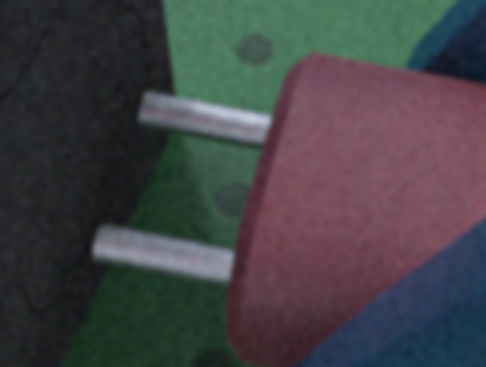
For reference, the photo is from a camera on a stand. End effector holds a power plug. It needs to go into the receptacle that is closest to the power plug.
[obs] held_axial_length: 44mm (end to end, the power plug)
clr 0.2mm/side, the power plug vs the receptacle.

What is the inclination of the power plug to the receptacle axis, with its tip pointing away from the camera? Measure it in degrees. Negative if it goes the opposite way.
-5
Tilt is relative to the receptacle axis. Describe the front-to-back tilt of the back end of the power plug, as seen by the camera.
Leaning away from the camera
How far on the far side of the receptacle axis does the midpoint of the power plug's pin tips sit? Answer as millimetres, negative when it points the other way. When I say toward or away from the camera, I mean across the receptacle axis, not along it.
5
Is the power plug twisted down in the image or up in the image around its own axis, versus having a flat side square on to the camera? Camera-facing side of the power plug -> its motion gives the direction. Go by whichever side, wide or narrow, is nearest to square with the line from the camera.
up
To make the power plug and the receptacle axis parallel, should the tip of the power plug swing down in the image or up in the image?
up
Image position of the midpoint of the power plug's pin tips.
[117, 173]
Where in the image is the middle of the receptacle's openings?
[86, 158]
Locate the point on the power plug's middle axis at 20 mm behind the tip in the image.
[282, 205]
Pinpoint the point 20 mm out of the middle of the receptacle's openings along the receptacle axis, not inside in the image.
[247, 203]
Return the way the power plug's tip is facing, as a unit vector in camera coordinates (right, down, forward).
[-0.98, -0.19, 0.04]
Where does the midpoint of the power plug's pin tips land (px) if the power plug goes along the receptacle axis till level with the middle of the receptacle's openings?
[96, 167]
